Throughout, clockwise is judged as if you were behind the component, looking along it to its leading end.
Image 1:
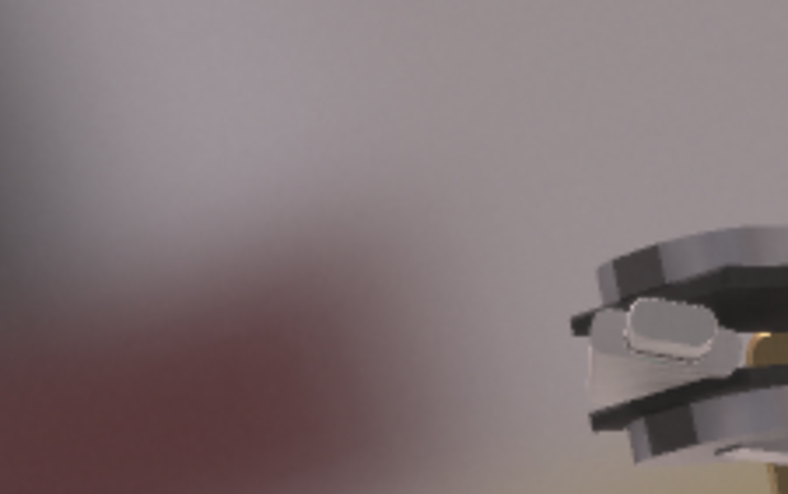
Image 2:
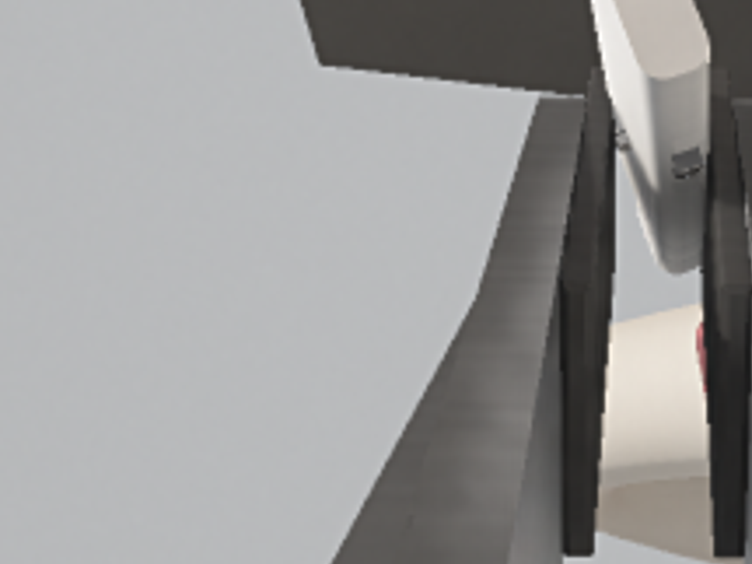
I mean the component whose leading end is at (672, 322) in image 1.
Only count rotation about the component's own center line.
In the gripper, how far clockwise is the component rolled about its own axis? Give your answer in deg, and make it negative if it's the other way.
-21
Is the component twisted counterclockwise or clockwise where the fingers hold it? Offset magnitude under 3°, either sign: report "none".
Counterclockwise
